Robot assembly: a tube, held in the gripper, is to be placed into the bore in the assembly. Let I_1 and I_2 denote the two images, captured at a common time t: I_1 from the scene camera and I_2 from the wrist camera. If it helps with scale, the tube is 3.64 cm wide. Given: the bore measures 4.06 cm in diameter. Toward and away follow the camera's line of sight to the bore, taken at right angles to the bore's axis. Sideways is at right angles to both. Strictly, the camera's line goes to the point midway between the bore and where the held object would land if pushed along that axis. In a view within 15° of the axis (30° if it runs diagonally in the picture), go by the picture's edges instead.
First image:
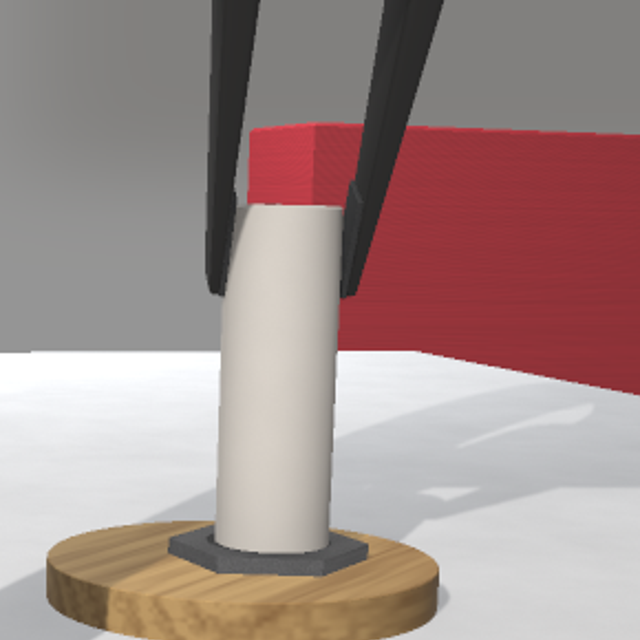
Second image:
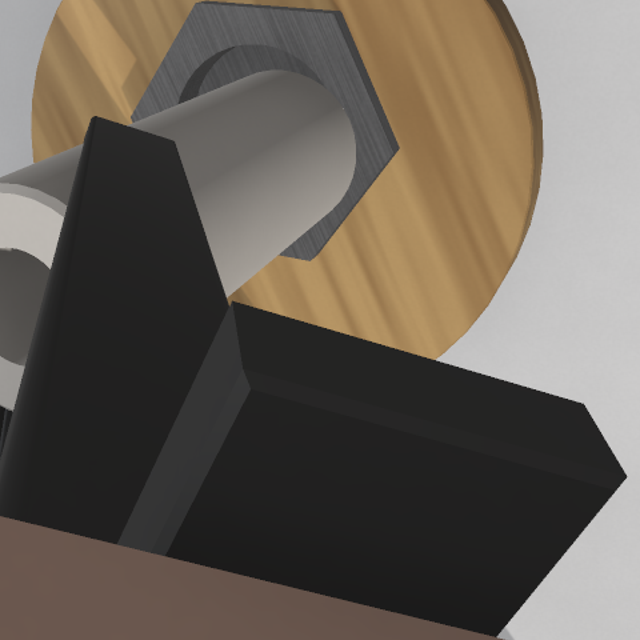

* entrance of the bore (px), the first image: [268, 540]
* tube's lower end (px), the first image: [271, 541]
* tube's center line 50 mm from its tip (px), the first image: [277, 385]
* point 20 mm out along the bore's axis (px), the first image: [270, 479]
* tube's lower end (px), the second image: [277, 151]
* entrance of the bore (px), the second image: [253, 134]
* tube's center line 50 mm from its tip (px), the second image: [183, 207]
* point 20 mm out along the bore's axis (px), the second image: [218, 152]
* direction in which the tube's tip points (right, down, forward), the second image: [0.48, -0.34, 0.81]
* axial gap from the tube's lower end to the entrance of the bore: 0.13 cm
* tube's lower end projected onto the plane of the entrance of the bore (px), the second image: [279, 149]
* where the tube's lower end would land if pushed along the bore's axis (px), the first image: [271, 545]
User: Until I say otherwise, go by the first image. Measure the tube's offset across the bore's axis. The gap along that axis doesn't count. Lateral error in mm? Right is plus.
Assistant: 1.1 mm
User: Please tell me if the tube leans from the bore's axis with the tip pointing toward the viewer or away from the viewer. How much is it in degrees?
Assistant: 0°
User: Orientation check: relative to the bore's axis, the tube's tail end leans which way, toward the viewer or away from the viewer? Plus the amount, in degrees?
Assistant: 0°
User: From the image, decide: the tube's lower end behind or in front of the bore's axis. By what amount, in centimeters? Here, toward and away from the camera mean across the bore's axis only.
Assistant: in front, 0.71 cm
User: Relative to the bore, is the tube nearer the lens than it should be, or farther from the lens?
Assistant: Nearer
